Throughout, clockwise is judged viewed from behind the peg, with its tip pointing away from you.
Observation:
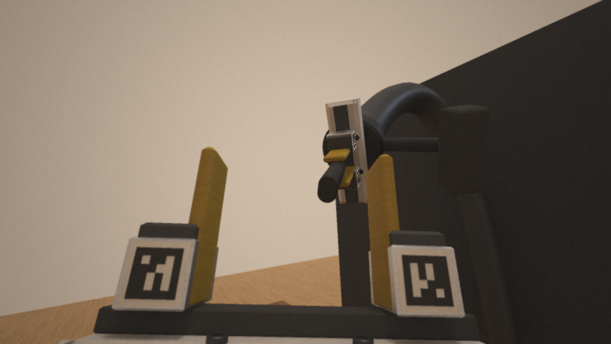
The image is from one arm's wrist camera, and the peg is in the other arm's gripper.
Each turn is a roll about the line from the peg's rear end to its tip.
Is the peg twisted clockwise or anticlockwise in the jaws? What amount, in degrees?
Anticlockwise, 14 deg
